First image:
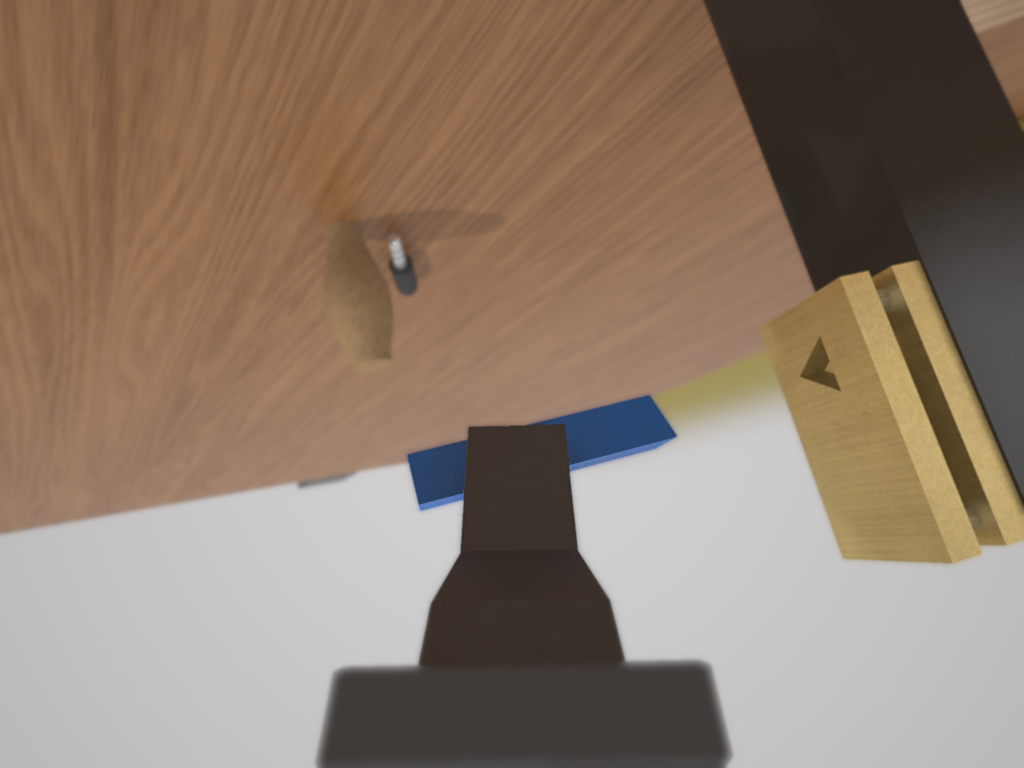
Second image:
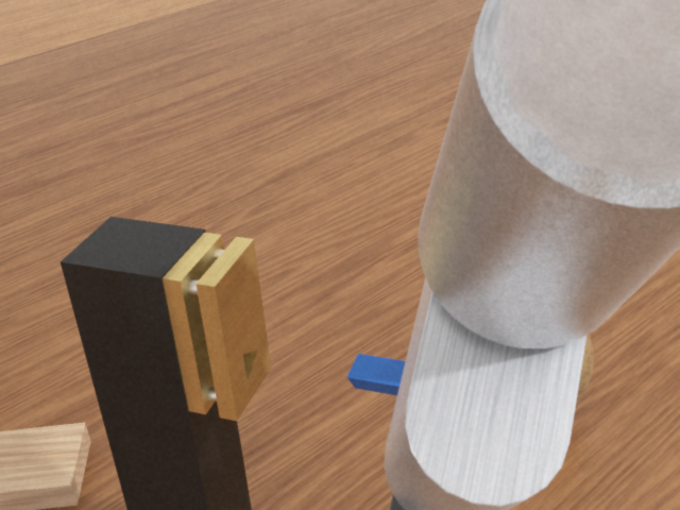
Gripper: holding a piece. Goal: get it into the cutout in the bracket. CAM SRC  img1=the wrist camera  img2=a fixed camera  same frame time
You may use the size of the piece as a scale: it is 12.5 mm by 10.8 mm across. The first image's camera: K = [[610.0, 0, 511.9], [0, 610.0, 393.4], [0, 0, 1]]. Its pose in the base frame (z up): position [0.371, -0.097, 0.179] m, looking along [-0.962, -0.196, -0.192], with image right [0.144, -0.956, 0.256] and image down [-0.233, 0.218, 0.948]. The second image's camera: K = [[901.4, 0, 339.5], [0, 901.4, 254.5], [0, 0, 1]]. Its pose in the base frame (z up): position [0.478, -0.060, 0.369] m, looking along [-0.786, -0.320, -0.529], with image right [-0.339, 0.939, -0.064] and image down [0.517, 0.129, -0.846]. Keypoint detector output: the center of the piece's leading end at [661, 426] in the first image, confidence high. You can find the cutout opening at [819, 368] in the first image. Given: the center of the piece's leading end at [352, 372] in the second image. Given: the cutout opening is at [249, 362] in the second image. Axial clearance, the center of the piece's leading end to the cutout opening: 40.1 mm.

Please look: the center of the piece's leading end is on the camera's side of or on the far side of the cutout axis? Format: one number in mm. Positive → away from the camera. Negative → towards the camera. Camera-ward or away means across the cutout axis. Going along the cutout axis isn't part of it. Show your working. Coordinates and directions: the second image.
The second image: tip at [352, 372], cutout at [249, 362]
The first image: tip at [661, 426], cutout at [819, 368]
Let g be the gap along the axis, d the offset away from the second image's camera, and s the offset downward in the second image
s ≈ -2.8 mm
In the second image it looks 35.7 mm out along the axis: 0.92 g + 0.39 d = 35.7
In the first image it looks 4.0 mm across the axis (down is positive): -0.58 d - 0.82 s = 4.0
Solving: g = 40.0 mm, d = -2.9 mm
=> -2.9

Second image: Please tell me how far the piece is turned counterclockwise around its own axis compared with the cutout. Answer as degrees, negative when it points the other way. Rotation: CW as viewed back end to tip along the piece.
33

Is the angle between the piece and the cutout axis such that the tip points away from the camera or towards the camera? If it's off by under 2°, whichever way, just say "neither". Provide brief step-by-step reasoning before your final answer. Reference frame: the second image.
If it were straight, the piece would be seen about 73° from end-on
It's seen about 74° from end-on
Its back end leans 74 - 73 = 1° away from the camera, so its tip points towards the camera
=> neither
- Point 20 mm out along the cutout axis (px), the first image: [740, 387]
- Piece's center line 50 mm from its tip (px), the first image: [424, 487]
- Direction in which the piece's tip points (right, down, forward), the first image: [0.96, -0.22, 0.19]
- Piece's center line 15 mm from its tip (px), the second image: [394, 380]
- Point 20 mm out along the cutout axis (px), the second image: [300, 371]
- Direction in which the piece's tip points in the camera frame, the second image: [-0.94, -0.12, 0.31]
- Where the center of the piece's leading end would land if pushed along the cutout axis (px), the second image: [247, 353]
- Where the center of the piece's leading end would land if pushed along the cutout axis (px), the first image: [826, 384]

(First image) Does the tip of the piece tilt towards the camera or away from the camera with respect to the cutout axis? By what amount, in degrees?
0°
